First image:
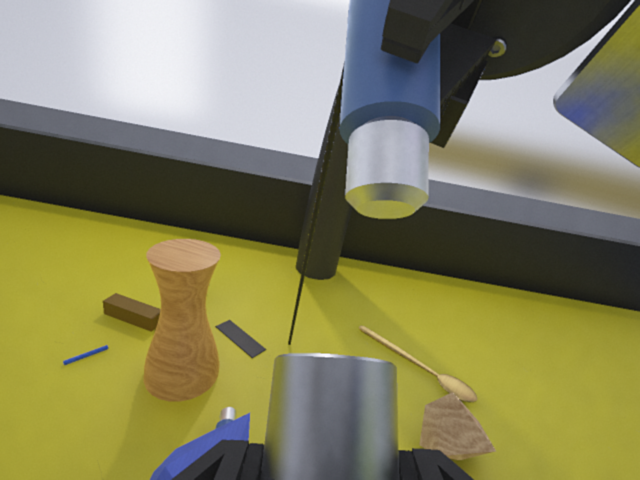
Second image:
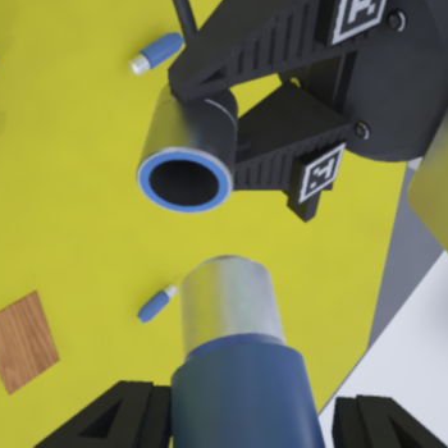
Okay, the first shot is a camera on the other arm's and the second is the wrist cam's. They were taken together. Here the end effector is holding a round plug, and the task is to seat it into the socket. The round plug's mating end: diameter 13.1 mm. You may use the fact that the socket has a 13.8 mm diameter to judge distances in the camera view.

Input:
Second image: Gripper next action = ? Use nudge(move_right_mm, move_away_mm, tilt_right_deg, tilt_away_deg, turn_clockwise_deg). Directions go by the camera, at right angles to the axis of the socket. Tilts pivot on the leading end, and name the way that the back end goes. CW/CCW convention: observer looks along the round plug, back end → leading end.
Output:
nudge(-8.5, 7.6, -11, 2, 0)
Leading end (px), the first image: [385, 210]
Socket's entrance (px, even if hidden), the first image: [335, 361]
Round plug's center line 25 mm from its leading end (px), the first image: [390, 75]
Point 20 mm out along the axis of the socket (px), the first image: [340, 245]
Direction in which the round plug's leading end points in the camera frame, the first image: [-0.08, 0.97, -0.23]
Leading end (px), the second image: [223, 272]
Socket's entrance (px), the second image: [184, 184]
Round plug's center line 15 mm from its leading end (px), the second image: [239, 382]
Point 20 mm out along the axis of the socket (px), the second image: [167, 276]
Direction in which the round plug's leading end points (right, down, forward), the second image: [-0.14, -0.66, 0.74]
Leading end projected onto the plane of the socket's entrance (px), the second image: [232, 162]
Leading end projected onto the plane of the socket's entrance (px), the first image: [387, 358]
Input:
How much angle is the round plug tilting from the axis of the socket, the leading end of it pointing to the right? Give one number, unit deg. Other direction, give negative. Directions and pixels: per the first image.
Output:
-2
